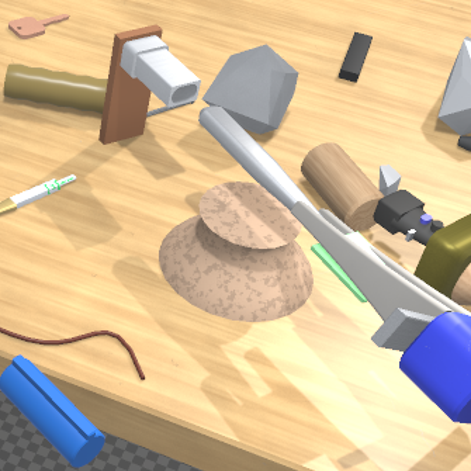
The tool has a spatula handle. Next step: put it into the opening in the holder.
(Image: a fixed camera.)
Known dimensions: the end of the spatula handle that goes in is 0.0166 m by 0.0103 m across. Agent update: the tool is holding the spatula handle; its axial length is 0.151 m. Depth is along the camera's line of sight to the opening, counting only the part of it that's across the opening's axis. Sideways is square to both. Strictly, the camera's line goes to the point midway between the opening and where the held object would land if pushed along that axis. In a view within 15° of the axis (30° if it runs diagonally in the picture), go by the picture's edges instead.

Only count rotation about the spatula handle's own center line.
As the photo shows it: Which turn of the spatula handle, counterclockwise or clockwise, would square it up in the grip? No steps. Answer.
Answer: Clockwise
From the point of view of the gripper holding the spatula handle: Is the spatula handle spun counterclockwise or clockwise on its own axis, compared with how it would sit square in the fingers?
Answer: Counterclockwise
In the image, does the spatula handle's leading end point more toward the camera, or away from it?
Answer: Away
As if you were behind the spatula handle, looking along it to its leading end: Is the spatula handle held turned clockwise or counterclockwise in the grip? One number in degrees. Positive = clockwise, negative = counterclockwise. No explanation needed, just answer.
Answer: -29
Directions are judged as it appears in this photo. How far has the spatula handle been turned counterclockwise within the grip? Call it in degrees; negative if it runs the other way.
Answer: 29
